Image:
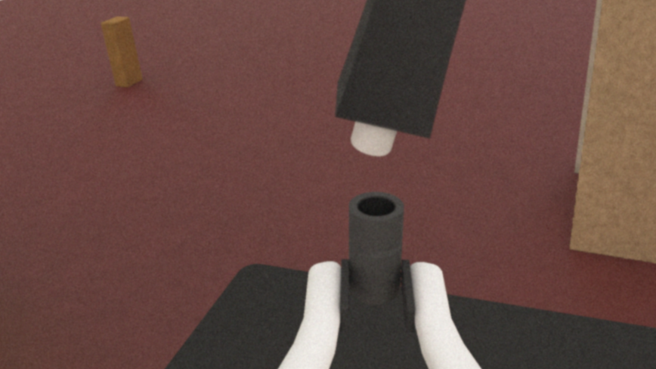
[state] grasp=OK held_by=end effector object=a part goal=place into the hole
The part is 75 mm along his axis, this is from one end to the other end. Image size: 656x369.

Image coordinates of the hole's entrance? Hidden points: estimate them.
[376, 205]
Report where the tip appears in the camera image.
[370, 145]
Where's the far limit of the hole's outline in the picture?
[376, 196]
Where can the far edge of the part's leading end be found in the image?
[370, 135]
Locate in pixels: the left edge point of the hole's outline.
[357, 205]
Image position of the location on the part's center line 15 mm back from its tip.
[393, 69]
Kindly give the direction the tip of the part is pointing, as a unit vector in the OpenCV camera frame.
[-0.23, 0.83, 0.50]
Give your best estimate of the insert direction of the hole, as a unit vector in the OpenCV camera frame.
[0.01, 0.88, 0.47]
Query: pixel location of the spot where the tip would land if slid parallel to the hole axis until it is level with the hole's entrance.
[368, 261]
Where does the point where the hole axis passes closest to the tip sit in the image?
[378, 100]
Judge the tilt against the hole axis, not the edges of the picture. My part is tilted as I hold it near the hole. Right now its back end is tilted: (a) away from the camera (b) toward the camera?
b
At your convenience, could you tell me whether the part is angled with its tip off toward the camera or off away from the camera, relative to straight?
Away
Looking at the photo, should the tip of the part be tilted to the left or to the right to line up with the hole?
To the right.
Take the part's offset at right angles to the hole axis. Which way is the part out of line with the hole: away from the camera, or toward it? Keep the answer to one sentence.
It is out of line toward the camera.
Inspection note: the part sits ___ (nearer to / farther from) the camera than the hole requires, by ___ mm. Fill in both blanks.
Nearer to, 21.4 mm
